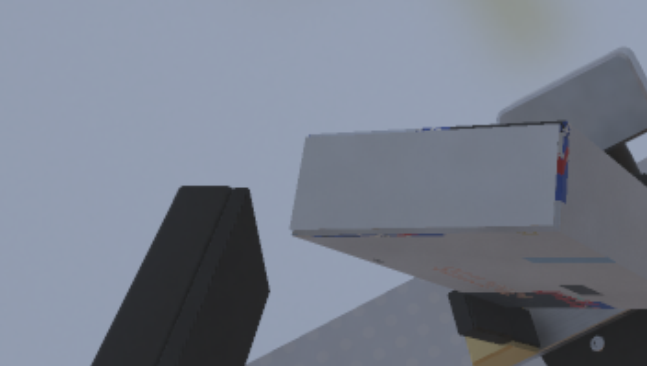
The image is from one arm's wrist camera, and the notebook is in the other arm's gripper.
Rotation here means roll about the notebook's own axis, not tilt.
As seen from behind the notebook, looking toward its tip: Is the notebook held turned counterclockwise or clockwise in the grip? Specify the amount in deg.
Counterclockwise, 24°

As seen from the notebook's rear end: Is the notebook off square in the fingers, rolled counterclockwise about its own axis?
Yes

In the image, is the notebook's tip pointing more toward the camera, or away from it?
Toward

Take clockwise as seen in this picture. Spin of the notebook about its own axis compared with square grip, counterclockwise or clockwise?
Clockwise
